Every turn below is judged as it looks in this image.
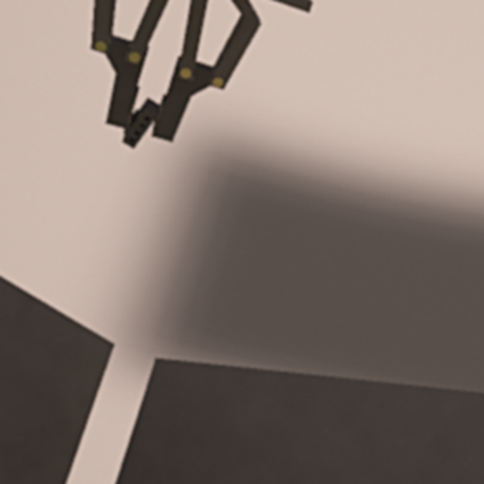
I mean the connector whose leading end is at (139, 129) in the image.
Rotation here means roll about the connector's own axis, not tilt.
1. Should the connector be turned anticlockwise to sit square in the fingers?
Yes
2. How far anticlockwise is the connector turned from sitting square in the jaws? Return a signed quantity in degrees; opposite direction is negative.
-17
